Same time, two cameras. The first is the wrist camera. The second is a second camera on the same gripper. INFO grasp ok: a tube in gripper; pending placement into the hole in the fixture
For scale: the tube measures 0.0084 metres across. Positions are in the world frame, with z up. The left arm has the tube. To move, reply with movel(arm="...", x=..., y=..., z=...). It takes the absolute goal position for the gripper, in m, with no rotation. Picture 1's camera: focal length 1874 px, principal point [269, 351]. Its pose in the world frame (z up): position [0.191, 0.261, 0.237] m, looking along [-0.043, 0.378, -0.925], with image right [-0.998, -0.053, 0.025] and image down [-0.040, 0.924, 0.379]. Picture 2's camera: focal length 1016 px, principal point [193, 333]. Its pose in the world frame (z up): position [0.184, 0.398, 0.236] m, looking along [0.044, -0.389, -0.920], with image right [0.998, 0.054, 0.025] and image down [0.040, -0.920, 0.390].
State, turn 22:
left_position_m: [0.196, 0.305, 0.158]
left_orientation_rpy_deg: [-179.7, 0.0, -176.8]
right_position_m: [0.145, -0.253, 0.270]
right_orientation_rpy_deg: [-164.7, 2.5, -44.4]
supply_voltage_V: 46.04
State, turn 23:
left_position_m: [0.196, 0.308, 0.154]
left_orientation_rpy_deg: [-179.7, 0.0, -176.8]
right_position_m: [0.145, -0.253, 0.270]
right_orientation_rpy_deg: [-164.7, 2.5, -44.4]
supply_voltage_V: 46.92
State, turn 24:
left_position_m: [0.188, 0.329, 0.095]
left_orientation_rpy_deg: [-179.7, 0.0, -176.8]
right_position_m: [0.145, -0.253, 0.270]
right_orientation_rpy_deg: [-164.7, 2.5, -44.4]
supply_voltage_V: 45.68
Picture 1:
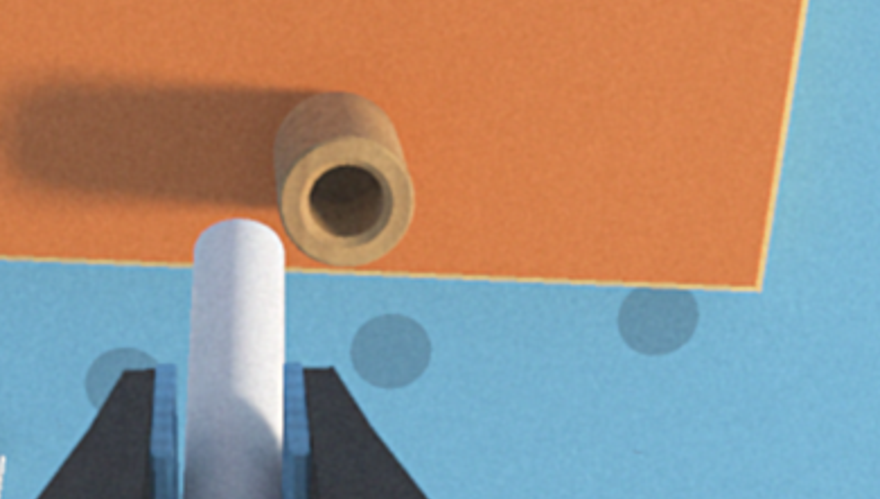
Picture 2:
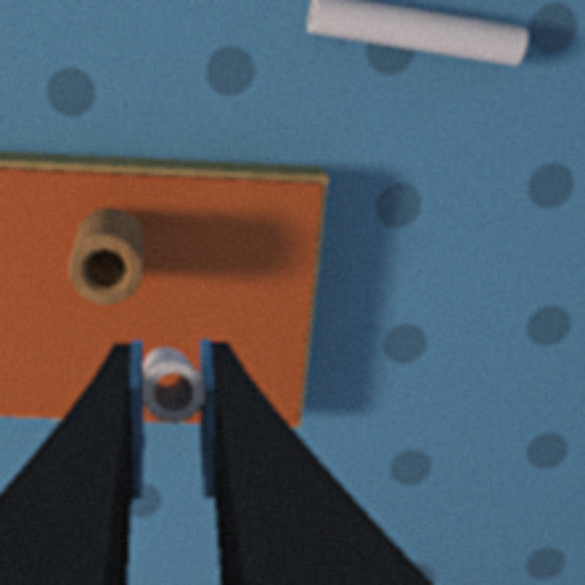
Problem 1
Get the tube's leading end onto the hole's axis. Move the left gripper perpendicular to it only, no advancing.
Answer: movel(arm="left", x=0.175, y=0.335, z=0.095)
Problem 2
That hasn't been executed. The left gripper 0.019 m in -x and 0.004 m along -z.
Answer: movel(arm="left", x=0.169, y=0.329, z=0.091)
